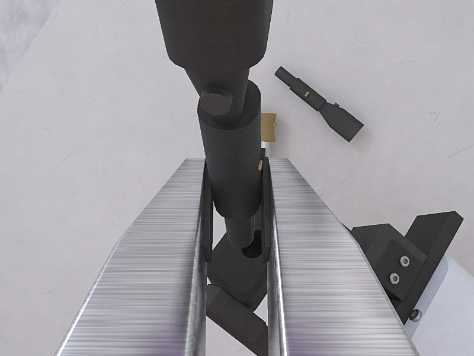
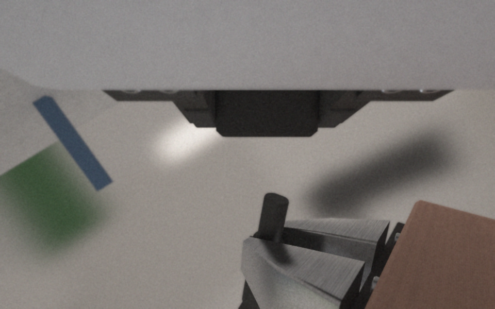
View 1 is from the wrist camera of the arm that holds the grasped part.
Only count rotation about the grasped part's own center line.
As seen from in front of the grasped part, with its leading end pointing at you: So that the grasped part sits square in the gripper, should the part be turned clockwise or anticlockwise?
clockwise
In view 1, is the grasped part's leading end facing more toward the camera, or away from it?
away
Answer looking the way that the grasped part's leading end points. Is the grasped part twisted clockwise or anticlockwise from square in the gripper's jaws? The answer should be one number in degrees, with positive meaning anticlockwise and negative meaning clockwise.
-8.0
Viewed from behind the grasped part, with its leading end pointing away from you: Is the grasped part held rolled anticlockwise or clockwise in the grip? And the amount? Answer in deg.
clockwise, 8.0°
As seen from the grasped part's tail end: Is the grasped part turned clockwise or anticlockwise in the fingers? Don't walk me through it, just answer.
clockwise
